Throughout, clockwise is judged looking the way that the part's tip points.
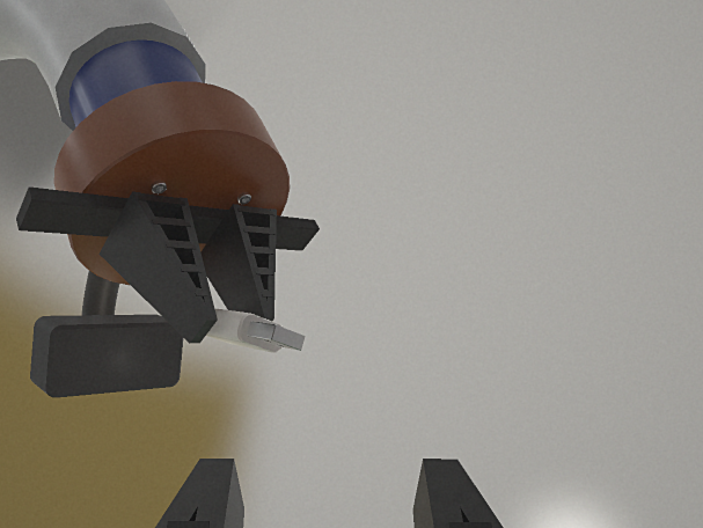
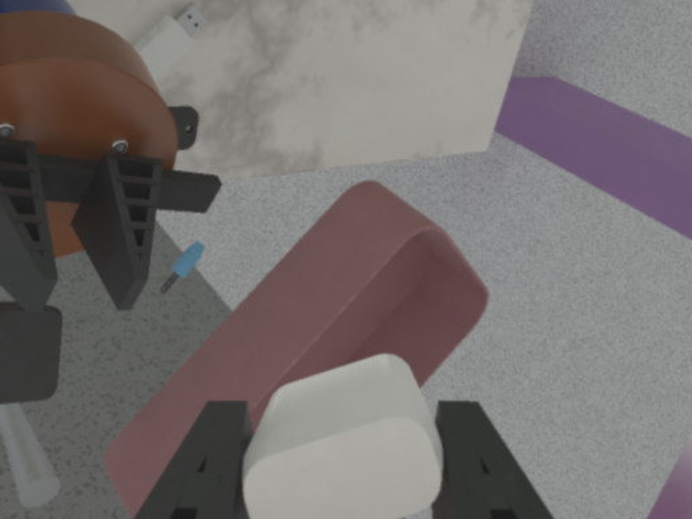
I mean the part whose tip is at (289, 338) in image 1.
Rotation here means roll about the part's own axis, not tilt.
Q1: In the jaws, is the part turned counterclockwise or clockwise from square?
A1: Counterclockwise
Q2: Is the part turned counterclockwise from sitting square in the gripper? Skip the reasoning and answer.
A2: Yes
